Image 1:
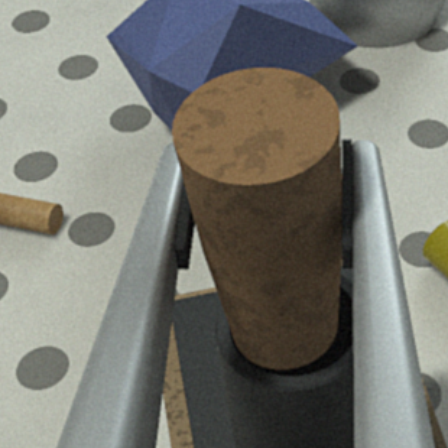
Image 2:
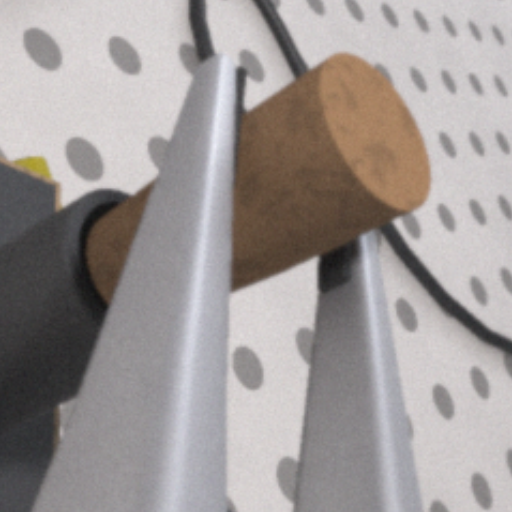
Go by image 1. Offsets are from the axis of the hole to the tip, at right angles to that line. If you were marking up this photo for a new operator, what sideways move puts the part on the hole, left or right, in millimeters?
Right, 1 mm
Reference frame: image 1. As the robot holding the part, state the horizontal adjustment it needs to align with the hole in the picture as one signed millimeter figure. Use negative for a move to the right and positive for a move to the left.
-1 mm
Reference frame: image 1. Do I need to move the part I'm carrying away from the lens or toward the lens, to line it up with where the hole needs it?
I need to move it away from the lens.
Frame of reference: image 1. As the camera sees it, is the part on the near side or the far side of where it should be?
the near side
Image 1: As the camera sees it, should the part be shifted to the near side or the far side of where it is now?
the far side
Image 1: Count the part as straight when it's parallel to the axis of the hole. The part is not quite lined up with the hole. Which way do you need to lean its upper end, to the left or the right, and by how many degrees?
To the right, 2°
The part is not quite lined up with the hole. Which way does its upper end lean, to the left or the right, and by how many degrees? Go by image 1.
To the left, 2°
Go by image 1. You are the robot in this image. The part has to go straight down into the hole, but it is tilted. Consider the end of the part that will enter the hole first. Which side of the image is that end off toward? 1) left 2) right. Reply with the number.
2
